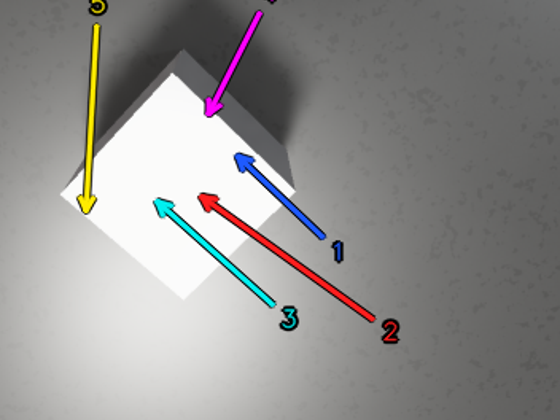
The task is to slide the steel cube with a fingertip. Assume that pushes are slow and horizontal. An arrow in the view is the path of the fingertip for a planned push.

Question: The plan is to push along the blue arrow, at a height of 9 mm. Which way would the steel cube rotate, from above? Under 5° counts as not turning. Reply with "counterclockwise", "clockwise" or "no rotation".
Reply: counterclockwise
